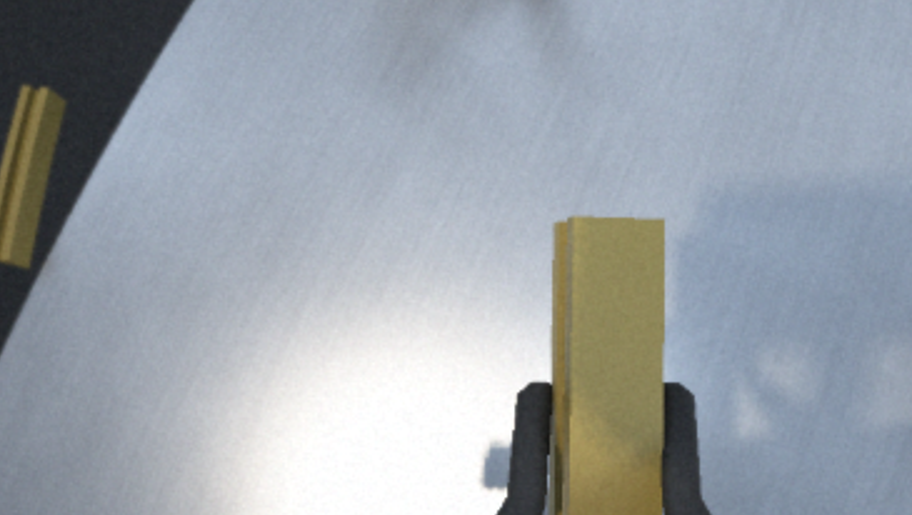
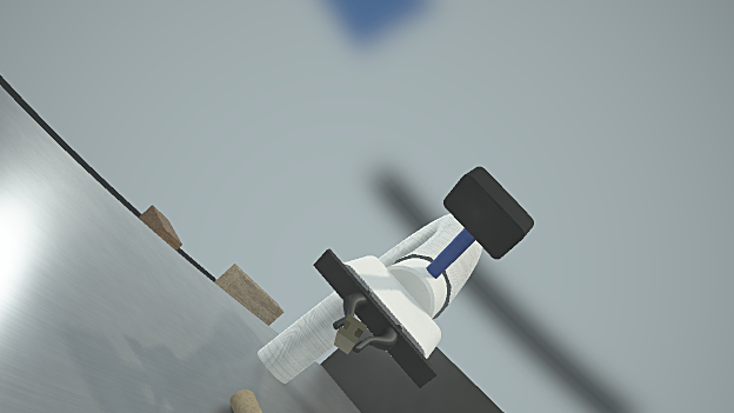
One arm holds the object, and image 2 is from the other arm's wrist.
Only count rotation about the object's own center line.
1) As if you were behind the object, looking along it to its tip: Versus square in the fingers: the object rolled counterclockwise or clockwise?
clockwise

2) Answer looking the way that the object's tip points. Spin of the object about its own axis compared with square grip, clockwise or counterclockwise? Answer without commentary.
clockwise
